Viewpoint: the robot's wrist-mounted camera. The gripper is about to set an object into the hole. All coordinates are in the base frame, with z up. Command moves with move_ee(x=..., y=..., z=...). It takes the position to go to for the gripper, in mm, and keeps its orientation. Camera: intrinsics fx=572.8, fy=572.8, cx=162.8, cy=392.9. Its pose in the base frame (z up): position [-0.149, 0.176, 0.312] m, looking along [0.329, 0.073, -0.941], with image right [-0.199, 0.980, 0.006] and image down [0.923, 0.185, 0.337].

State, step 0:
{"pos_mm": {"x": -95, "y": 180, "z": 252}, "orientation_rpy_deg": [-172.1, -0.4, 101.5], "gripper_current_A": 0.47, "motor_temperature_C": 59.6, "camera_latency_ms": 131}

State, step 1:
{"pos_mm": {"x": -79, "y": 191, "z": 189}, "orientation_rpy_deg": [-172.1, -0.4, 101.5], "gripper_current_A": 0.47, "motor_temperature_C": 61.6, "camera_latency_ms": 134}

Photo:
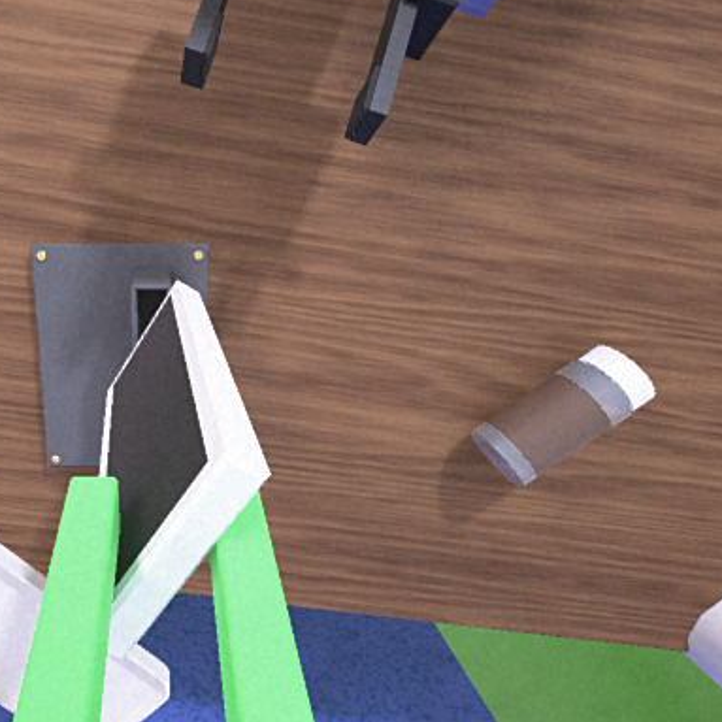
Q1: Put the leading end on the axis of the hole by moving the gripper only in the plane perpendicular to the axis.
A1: move_ee(x=-69, y=193, z=189)
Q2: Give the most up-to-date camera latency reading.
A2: 134 ms
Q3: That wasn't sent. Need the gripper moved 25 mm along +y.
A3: move_ee(x=-79, y=216, z=189)
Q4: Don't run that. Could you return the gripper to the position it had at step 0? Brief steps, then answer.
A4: Now at {"x": -79, "y": 191, "z": 189}
Move by {"x": -16, "y": -11, "z": 63}
x: -79 - 16 = -95
y: 191 - 11 = 180
z: 189 + 63 = 252
Final answer: move_ee(x=-95, y=180, z=252)
